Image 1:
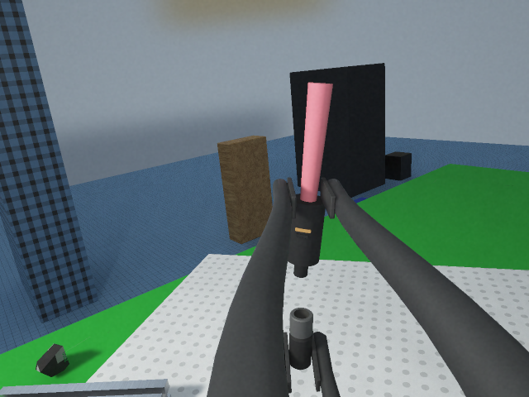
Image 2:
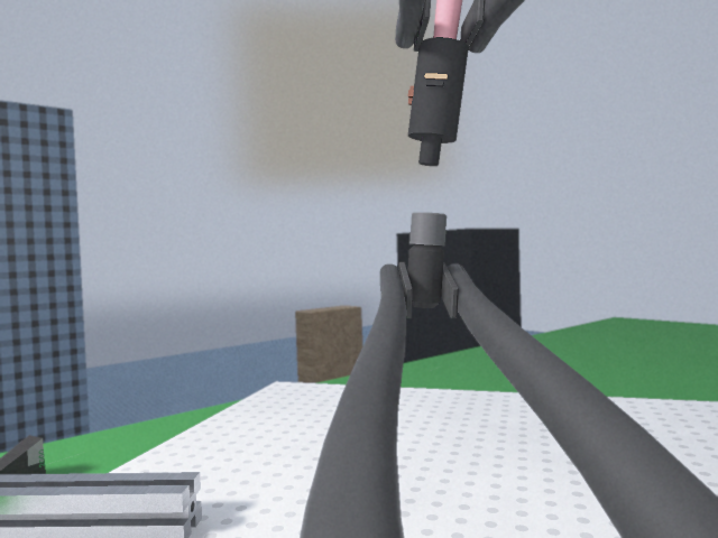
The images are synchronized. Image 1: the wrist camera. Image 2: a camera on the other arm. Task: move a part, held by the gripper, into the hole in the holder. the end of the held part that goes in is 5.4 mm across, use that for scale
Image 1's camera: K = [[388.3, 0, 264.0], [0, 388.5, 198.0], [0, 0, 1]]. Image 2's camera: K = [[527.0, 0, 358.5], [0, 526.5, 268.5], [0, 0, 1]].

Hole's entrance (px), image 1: [301, 313]
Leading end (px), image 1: [300, 274]
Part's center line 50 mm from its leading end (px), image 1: [313, 146]
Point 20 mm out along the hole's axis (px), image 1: [303, 267]
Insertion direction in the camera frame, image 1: [0.00, 0.94, 0.33]
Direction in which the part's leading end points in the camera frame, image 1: [-0.06, 0.94, 0.33]
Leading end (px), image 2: [428, 164]
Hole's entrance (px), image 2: [429, 213]
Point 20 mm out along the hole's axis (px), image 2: [434, 134]
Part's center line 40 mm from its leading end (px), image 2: [448, 11]
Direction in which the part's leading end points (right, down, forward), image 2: [-0.12, 0.99, 0.06]
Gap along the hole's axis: 13.2 mm
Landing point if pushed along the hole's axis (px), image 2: [425, 214]
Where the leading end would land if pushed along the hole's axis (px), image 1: [299, 303]
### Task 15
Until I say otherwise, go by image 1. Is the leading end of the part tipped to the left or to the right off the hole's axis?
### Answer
Left
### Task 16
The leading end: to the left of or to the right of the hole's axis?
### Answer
Left
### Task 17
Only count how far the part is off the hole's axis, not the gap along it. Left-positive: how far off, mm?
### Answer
1.1 mm
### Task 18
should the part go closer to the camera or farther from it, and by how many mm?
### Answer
closer to the camera, 6.6 mm
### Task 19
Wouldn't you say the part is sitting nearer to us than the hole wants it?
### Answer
No
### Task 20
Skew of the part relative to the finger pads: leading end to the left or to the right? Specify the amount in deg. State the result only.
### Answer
Left, 3 deg
